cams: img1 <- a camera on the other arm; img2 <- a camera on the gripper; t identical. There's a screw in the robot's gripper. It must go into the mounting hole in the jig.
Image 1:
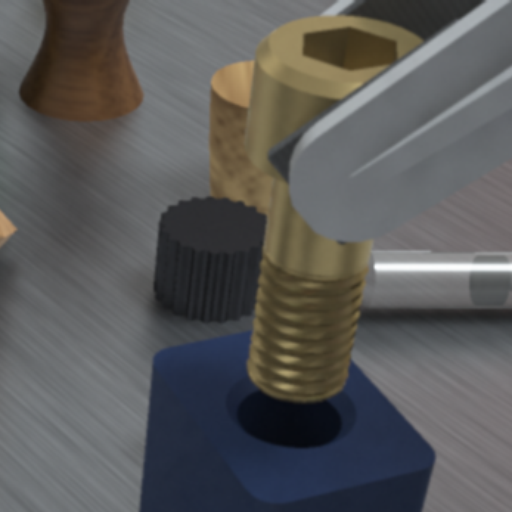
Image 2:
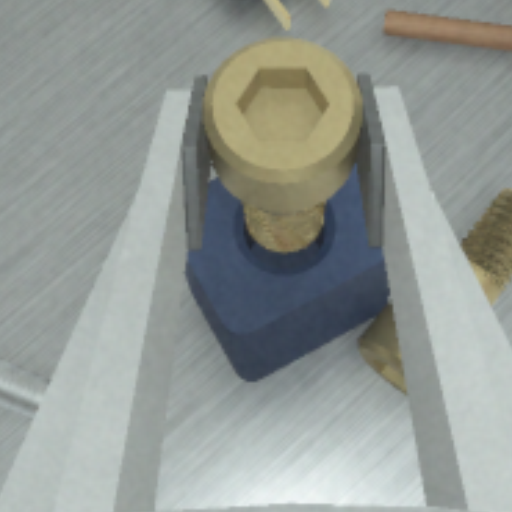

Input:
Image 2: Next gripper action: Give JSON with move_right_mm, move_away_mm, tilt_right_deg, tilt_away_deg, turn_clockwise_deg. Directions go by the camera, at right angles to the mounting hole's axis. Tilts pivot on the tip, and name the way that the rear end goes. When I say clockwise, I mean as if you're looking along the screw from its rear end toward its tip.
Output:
{"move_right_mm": 0.0, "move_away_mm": 0.0, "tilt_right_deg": 0, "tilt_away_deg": 0, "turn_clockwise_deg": 0}
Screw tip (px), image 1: [296, 375]
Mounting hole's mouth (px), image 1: [290, 407]
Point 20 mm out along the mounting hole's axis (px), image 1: [308, 301]
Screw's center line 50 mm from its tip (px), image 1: [345, 73]
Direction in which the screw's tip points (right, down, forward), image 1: [-0.02, 0.76, 0.65]
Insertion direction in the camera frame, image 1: [-0.03, 0.76, 0.66]
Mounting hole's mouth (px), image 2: [284, 226]
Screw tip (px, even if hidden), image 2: [284, 216]
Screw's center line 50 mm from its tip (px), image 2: [282, 113]
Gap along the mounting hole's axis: 6.4 mm
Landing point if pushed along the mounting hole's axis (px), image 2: [284, 226]
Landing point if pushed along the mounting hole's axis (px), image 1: [290, 407]
